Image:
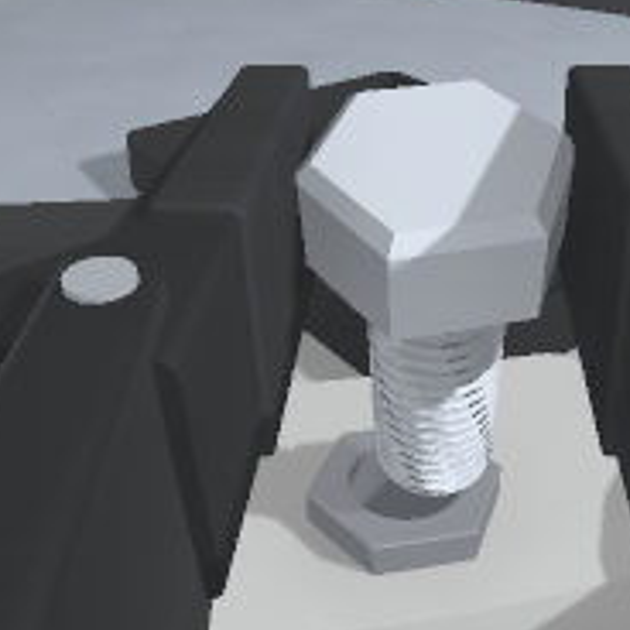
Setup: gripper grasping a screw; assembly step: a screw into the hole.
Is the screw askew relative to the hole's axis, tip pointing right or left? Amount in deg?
0°
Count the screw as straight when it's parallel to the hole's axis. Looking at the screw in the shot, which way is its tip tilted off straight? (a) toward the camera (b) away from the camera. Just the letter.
b
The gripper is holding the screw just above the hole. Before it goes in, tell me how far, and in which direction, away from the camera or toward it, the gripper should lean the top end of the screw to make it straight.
16 degrees, away from the camera
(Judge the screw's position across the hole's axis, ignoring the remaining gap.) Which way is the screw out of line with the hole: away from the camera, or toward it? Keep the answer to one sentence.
It is out of line toward the camera.
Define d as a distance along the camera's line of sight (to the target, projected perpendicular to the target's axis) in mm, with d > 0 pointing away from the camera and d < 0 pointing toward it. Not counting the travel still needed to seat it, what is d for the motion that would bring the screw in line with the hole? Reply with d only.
5
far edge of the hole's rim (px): (406, 442)
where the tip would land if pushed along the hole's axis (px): (432, 501)
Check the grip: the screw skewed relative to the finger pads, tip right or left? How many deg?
1° left
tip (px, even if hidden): (433, 449)
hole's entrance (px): (405, 479)
